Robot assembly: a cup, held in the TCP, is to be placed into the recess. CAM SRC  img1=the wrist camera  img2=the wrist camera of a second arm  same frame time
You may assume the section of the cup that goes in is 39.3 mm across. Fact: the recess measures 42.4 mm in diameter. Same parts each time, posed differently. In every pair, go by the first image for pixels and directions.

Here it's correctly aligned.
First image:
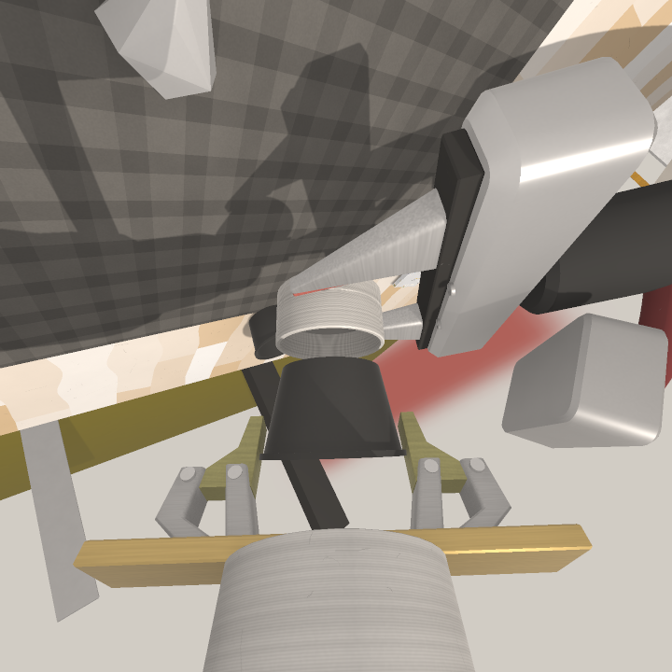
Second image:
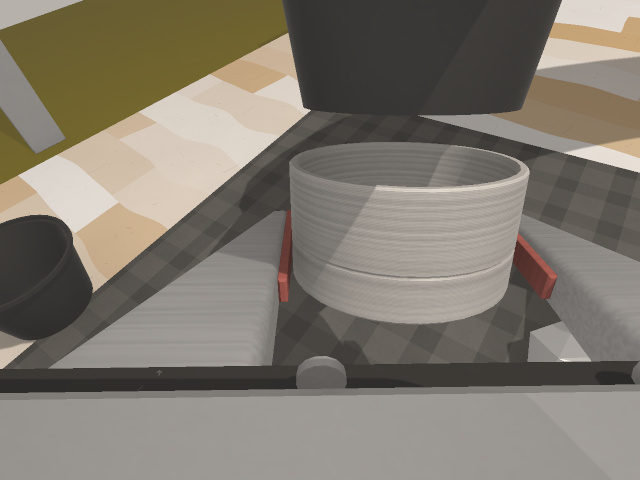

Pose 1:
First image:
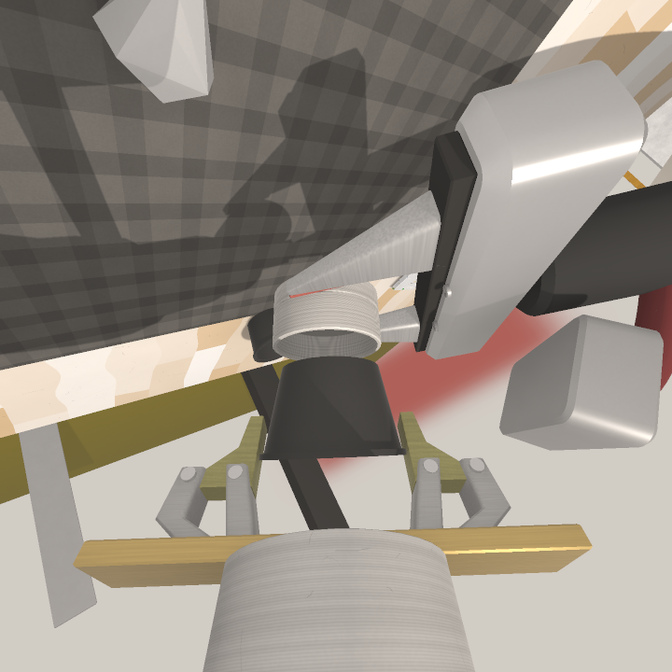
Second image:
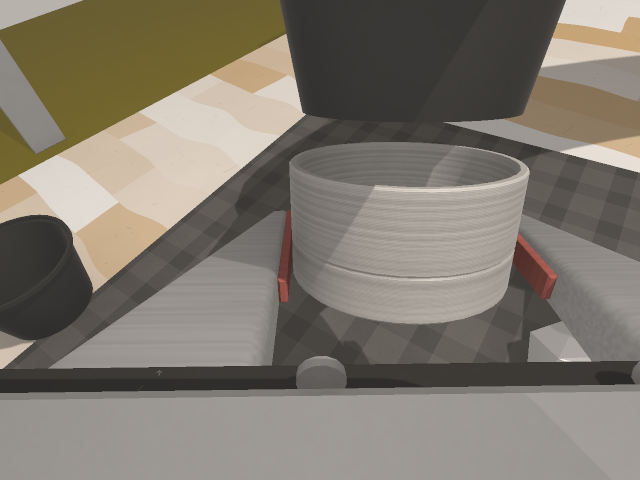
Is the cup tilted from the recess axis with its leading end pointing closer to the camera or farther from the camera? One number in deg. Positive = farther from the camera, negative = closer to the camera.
0
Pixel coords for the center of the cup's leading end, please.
(330, 370)

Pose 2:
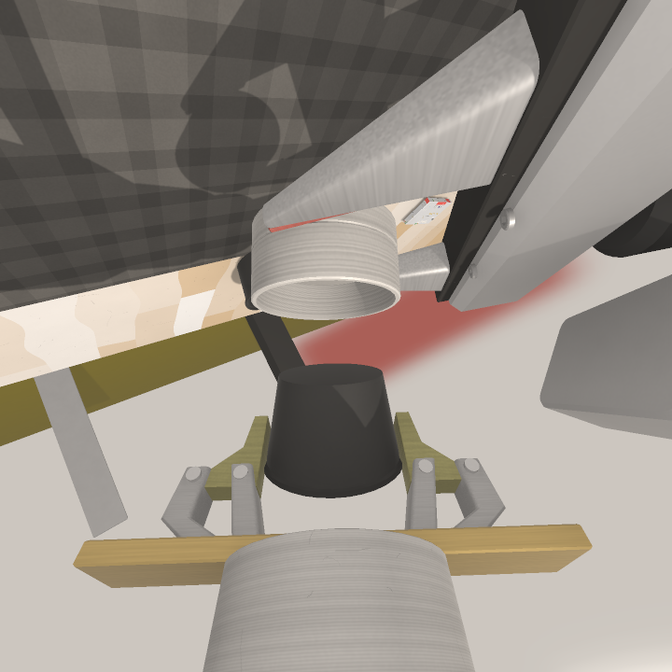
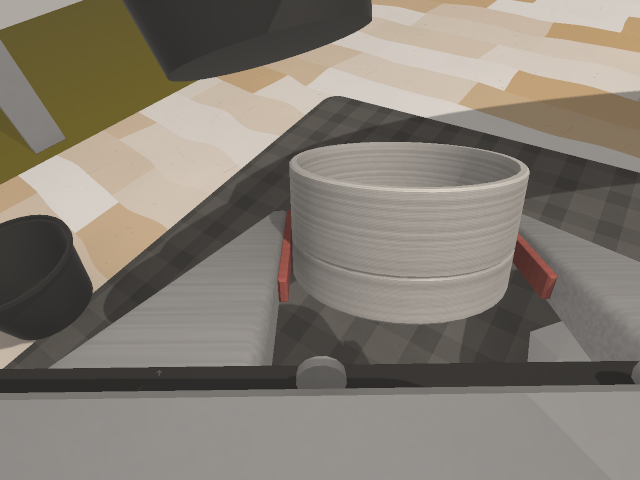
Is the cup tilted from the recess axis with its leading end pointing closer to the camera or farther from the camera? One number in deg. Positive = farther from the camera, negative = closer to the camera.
-15
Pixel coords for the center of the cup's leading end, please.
(330, 372)
